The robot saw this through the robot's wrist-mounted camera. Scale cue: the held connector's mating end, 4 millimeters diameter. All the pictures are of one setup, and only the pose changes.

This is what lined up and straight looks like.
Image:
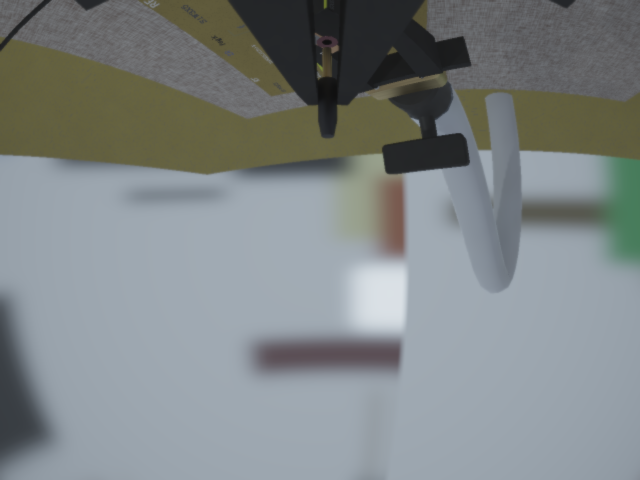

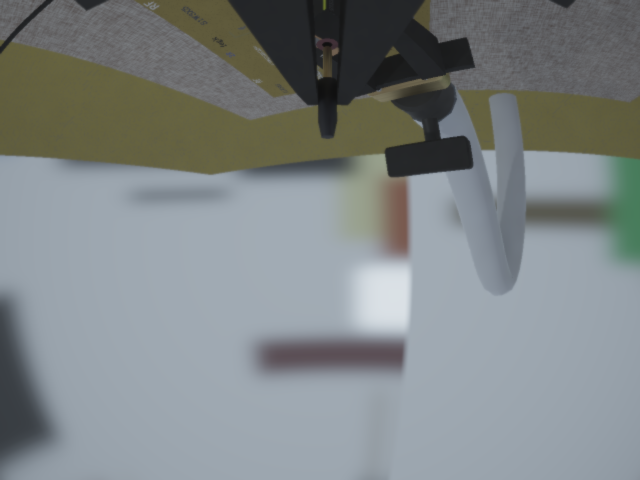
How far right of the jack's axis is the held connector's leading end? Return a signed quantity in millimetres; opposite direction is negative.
0.0
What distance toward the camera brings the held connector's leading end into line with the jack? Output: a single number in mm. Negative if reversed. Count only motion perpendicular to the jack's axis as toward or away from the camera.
1.3
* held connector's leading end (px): [327, 47]
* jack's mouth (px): [327, 44]
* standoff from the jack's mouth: 0.8 mm

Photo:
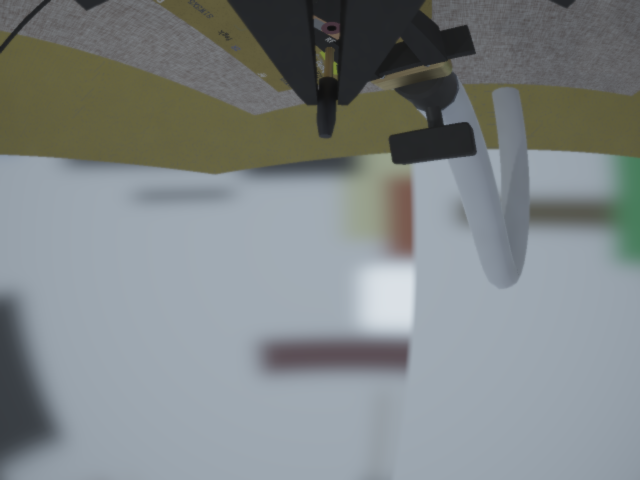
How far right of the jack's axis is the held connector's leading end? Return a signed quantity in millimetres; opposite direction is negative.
-1.0
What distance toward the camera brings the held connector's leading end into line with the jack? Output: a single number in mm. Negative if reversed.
1.3
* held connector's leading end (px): [329, 48]
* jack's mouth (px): [331, 28]
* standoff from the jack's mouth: 11.7 mm

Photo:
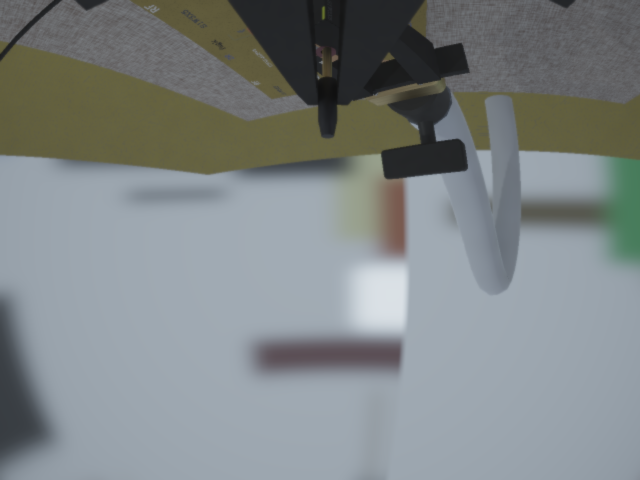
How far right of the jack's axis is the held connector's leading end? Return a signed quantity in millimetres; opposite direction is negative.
0.7
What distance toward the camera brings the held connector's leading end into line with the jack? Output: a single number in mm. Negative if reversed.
-3.2
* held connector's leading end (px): [327, 48]
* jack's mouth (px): [325, 52]
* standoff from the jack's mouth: 0.2 mm

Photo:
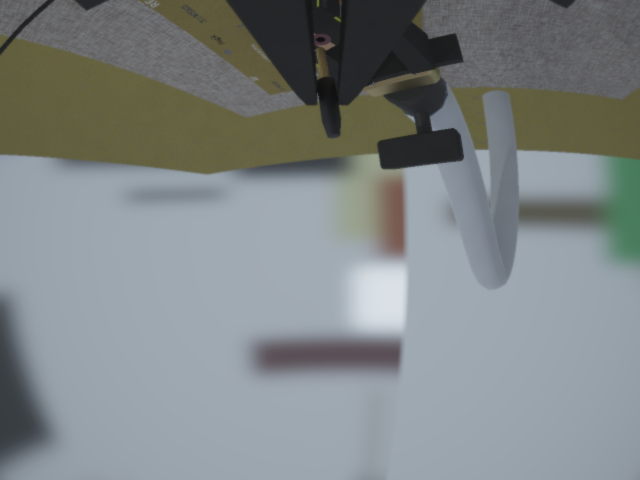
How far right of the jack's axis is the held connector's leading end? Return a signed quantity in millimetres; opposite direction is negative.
-0.2
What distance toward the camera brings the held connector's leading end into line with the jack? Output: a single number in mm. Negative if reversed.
-4.0
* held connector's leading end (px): [320, 48]
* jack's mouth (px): [320, 39]
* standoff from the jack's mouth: 8.7 mm

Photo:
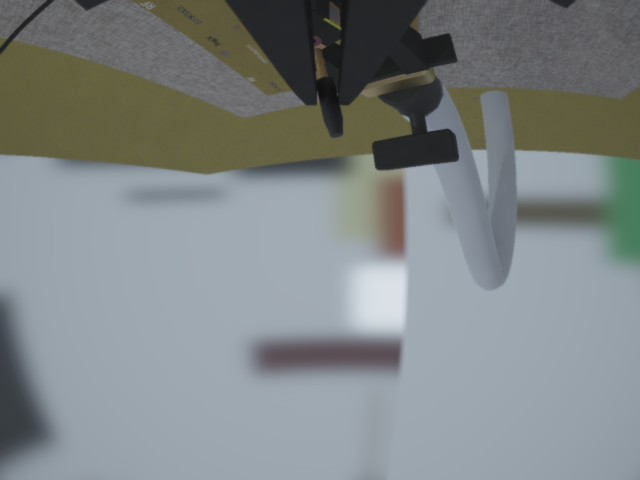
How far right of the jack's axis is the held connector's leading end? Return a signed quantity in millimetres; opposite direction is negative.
2.7
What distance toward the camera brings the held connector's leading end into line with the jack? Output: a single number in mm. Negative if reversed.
-3.9
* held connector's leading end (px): [316, 49]
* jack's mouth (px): [311, 41]
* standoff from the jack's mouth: 8.0 mm

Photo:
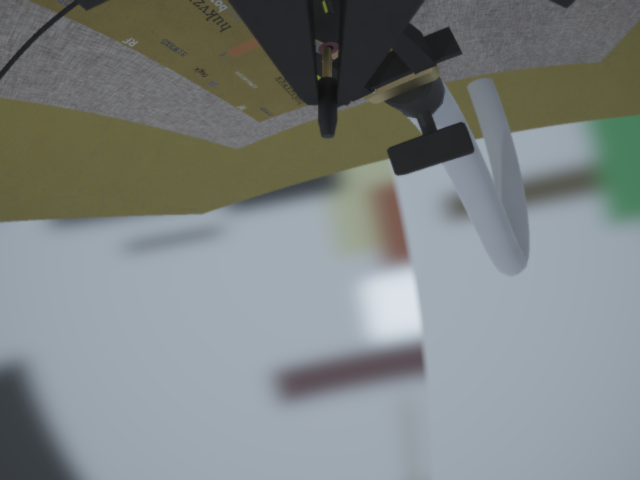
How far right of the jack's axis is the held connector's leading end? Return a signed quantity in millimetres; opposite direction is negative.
-0.7
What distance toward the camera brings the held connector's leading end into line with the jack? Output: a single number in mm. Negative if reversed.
-0.8
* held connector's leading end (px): [327, 48]
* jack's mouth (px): [328, 48]
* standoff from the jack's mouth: 0.4 mm

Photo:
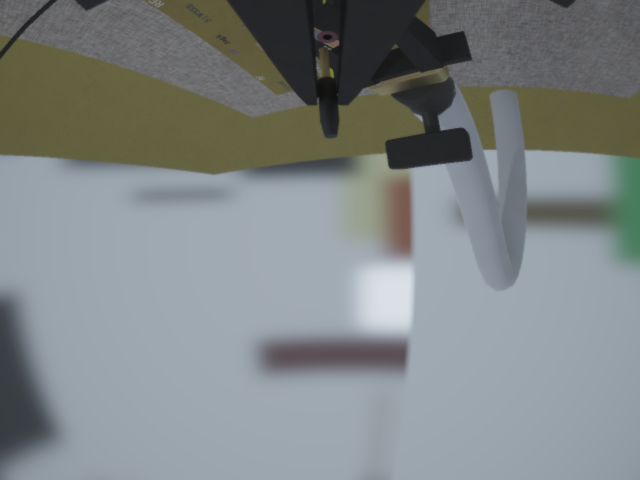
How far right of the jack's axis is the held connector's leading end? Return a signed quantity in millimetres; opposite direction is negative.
-1.8
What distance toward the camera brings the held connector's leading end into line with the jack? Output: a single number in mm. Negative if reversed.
-1.3
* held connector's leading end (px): [323, 48]
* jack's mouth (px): [327, 37]
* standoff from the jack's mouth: 8.0 mm
